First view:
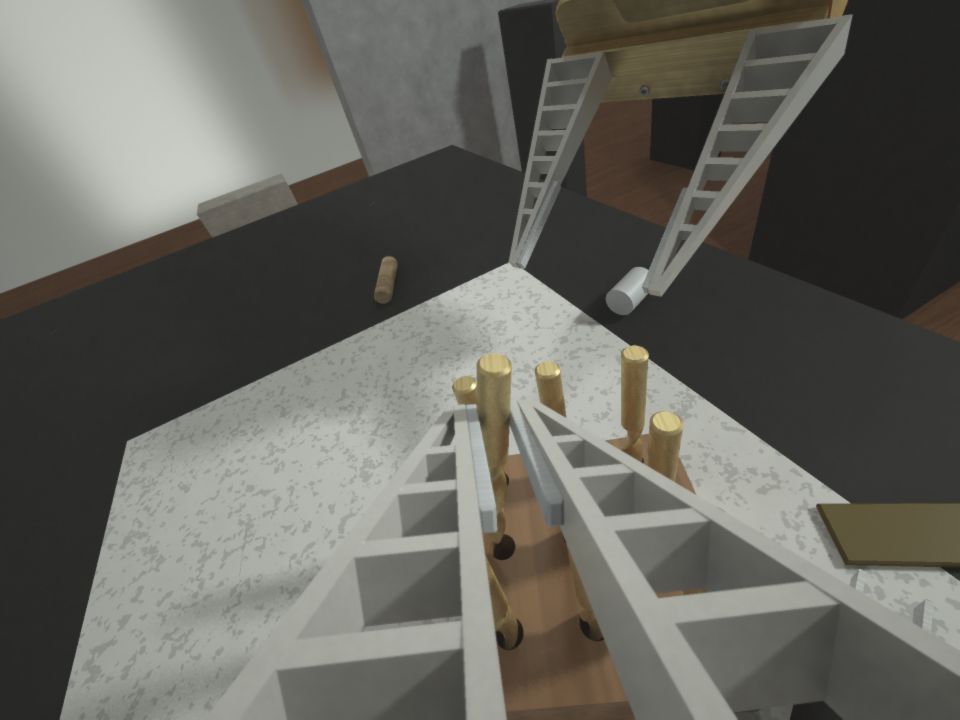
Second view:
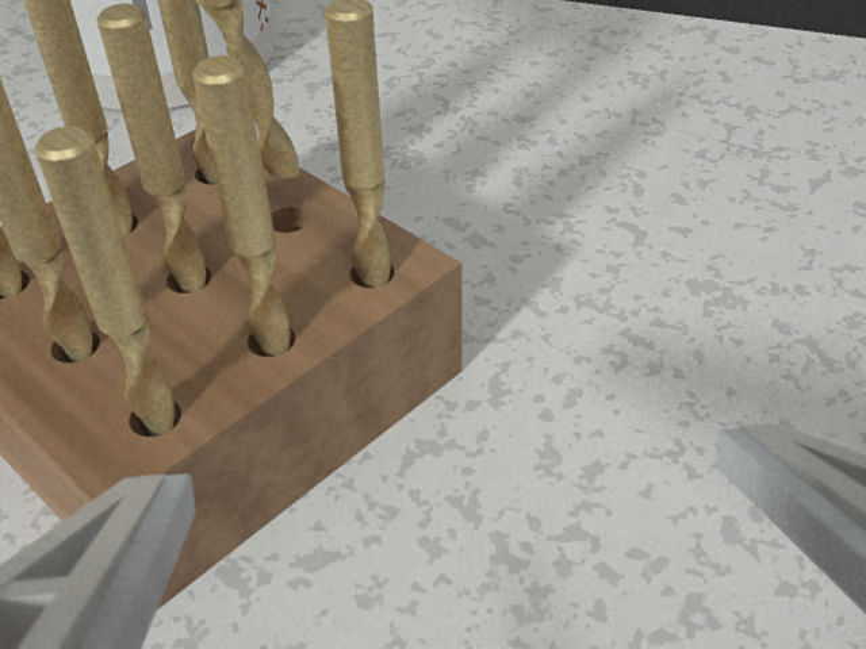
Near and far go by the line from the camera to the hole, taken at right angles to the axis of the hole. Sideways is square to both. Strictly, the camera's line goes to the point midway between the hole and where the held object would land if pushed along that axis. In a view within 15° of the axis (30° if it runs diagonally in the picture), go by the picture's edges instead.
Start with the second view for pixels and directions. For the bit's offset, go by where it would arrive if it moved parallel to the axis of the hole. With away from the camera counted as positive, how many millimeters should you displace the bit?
-0.7 mm
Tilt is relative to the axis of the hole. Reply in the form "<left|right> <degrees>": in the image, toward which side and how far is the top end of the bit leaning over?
left 9
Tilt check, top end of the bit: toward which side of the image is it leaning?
Left
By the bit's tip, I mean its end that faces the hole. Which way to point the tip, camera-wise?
Toward the camera.
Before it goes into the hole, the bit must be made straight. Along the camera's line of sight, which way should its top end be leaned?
Away from the camera
